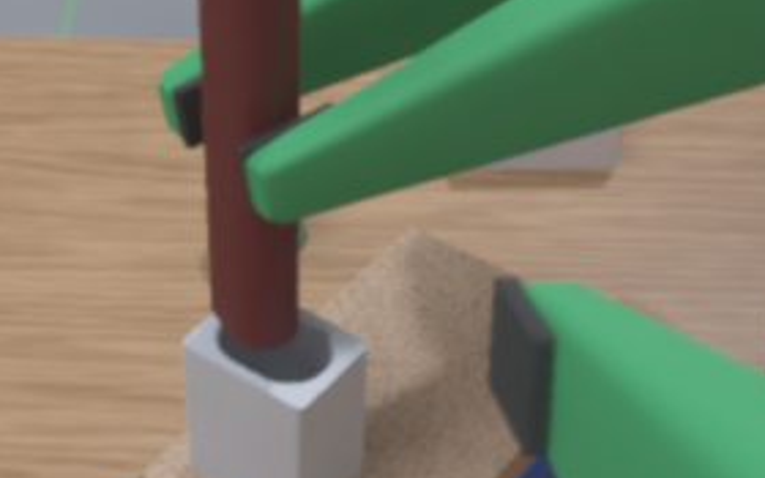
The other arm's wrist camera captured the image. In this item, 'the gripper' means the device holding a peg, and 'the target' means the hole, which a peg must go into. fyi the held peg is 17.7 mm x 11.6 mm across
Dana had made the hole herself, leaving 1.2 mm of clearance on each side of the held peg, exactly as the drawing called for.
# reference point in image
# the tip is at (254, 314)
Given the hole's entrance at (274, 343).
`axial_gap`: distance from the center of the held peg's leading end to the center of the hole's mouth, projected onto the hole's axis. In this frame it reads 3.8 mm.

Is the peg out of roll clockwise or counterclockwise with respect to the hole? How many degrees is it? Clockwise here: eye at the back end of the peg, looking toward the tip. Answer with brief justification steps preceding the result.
Across its tip, its midline runs from (223, 326) to (284, 302)
Matched to the hole, that would run from (232, 333) to (275, 295)
So it's rolled about 23° clockwise
So: clockwise, 23°
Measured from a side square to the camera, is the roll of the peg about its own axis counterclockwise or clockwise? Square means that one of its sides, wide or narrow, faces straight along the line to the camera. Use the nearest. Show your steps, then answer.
Across its tip, its midline runs from (223, 326) to (284, 302)
Square to the camera, that would run from (218, 314) to (289, 313)
So it's rolled about 29° counterclockwise
So: counterclockwise
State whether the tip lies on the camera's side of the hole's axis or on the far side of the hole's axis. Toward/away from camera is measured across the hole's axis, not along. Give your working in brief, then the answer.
Tip at (254, 314), hole at (274, 343)
Gap along the axis ≈ 3.8 mm
Pushed straight in, it lands at (254, 331)
Its miss has a component of 12.2 px away from the camera
Scale that way ≈ 4.19 px/mm
Offset = 12.2 / 4.19 = 2.9 mm
So: far side
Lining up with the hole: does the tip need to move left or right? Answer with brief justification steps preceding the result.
Tip at (254, 314), hole at (274, 343)
Gap along the axis ≈ 3.8 mm
Pushed straight in, it lands at (254, 331)
Its miss has a component of 20.1 px left
Scale that way ≈ 6.05 px/mm
Offset = 20.1 / 6.05 = 3.3 mm
So: right
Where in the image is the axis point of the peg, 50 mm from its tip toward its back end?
(249, 60)
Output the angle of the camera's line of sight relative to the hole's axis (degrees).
46°
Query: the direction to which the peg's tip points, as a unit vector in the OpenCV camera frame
[0.04, 0.76, 0.64]
